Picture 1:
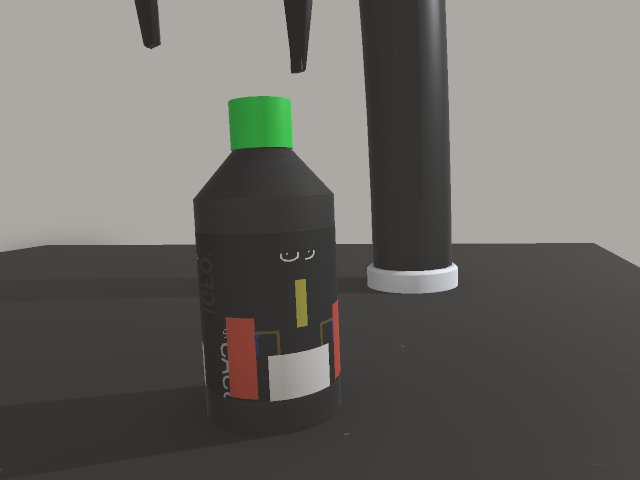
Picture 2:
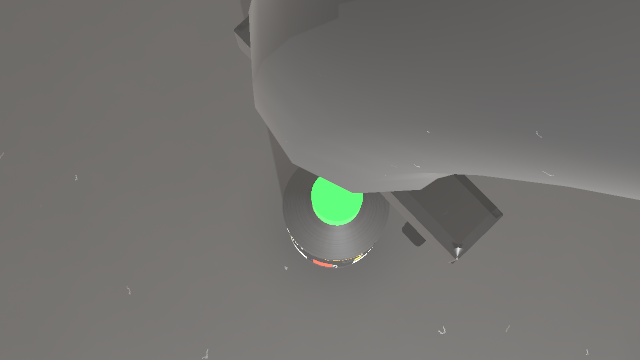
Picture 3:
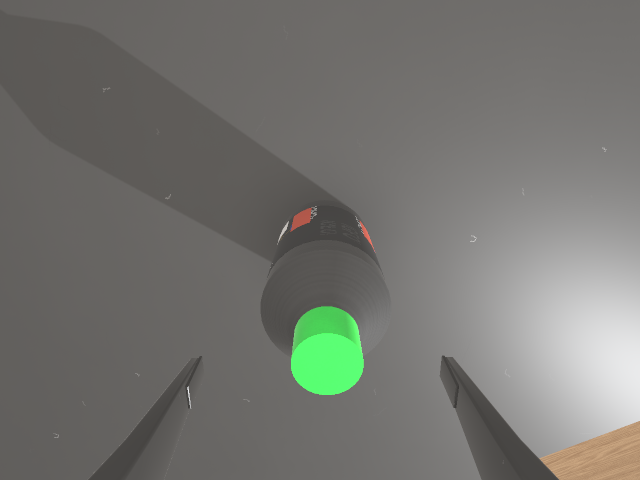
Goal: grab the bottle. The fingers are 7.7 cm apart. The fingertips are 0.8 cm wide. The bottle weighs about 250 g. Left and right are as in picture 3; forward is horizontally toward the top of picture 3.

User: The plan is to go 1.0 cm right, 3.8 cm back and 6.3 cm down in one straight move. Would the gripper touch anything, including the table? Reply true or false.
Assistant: false
